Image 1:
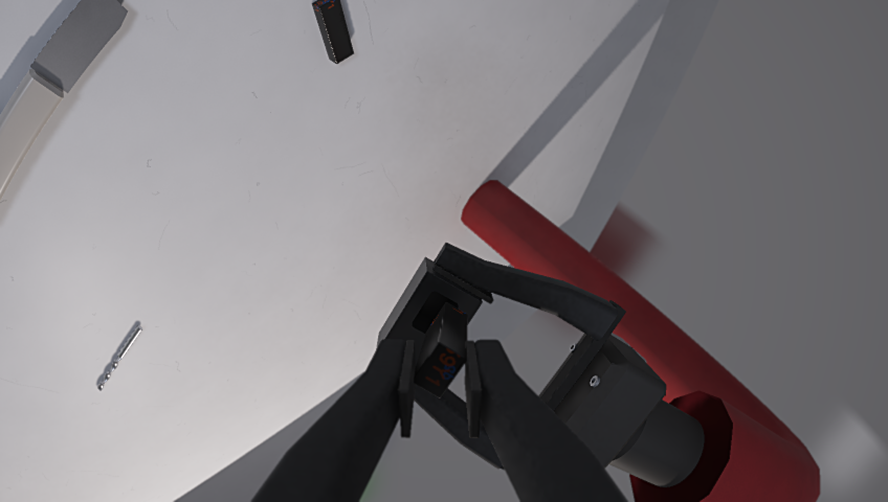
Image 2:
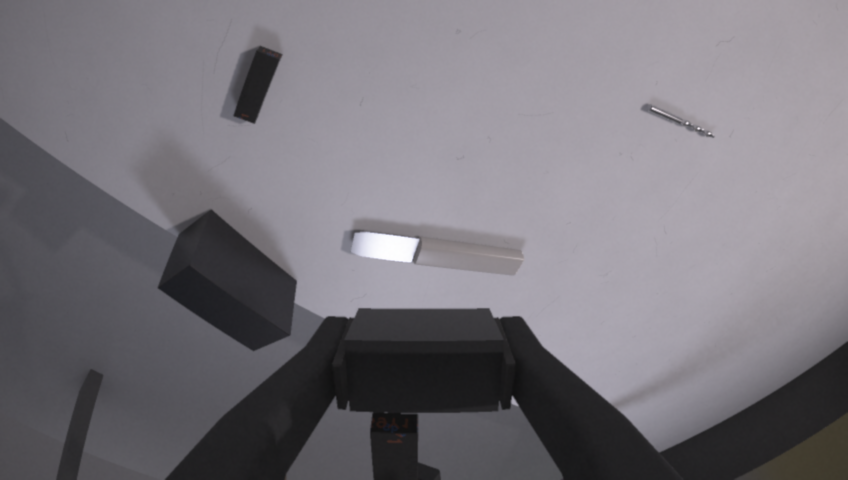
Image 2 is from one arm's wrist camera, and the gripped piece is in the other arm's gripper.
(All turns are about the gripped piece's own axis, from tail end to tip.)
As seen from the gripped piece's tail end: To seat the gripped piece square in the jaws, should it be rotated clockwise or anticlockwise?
anticlockwise
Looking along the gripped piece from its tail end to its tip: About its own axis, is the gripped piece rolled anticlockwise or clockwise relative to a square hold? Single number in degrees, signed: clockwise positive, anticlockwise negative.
32
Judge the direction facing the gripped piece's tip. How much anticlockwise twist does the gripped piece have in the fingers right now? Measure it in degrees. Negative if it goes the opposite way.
32
